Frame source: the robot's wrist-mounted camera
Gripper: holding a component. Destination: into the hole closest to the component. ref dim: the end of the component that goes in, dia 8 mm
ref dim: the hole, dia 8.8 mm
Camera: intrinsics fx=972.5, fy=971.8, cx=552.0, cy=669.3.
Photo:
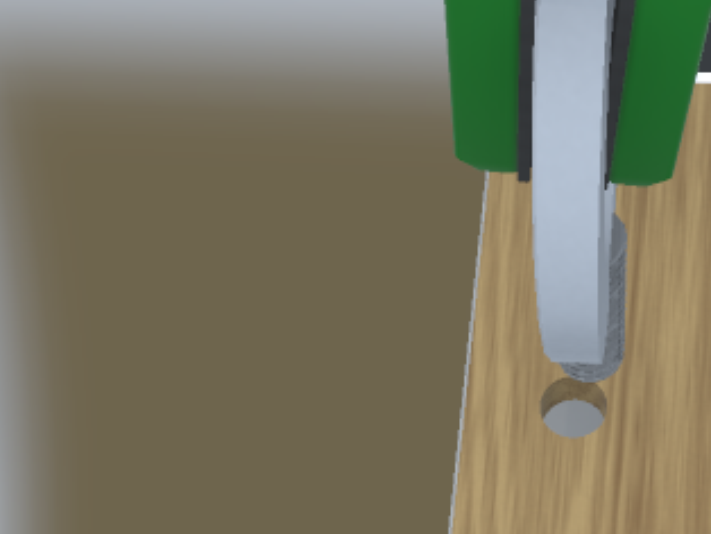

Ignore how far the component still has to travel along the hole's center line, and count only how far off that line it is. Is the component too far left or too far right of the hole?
right
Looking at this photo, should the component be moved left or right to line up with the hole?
It should be moved left.
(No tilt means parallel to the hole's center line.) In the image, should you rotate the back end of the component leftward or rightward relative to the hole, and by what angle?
Rightward, 2°
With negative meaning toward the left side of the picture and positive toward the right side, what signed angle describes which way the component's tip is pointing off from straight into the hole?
+2°
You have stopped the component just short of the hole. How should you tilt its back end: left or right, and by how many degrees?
Right, 2°
